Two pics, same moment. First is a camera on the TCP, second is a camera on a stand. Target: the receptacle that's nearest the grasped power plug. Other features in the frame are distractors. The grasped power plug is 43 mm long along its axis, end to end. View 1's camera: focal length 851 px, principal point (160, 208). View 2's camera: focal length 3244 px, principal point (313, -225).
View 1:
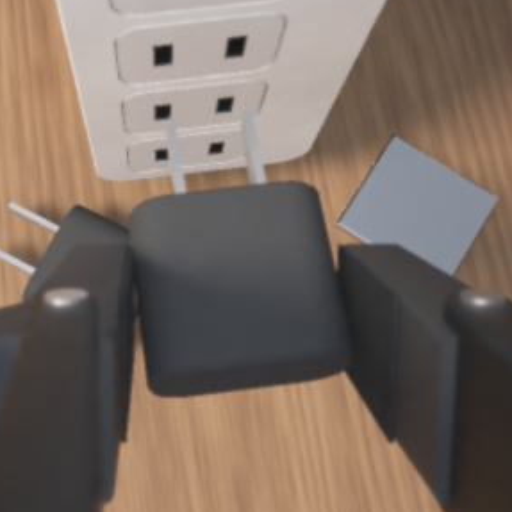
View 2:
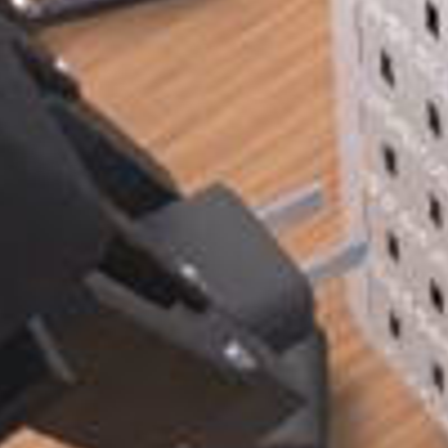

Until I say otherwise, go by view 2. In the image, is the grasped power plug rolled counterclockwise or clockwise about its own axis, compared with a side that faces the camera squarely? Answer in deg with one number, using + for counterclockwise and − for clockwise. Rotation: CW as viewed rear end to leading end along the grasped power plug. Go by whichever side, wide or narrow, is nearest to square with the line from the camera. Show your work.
Across its leading end, its midline runs from (318, 192) to (368, 250)
Square to the camera, that would run from (324, 181) to (362, 260)
So it's rolled about 31° counterclockwise
Final answer: 31
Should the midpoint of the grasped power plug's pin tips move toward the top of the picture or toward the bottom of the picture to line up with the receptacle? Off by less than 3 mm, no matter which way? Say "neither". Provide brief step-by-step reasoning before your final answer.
Leading end at (343, 221), receptacle at (412, 185)
Gap along the axis ≈ 13.8 mm
Pushed straight in, it lands at (410, 179)
Its miss has a component of 6.4 px toward the top of the picture
Scale that way ≈ 6.05 px/mm
Offset = 6.4 / 6.05 = 1.1 mm
Final answer: neither
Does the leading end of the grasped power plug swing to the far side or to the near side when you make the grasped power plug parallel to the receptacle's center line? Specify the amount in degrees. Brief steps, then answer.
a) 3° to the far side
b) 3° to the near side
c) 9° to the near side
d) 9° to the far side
If it were straight, the grasped power plug would be seen about 72° from end-on
It's seen about 63° from end-on
Its rear end leans 72 - 63 = 9° to the near side, so its leading end points to the far side
Final answer: c
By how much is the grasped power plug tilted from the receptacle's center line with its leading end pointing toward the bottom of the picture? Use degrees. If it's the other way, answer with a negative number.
5
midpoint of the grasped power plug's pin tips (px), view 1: (208, 123)
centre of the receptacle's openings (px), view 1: (199, 51)
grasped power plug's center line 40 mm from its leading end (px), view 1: (247, 354)
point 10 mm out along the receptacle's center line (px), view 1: (207, 104)
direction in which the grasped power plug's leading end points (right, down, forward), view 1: [-0.12, -0.89, 0.43]
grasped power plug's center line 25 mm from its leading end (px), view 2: (218, 281)
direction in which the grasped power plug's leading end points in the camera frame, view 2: [0.81, -0.32, 0.49]
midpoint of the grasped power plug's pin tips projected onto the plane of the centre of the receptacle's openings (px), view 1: (196, 48)
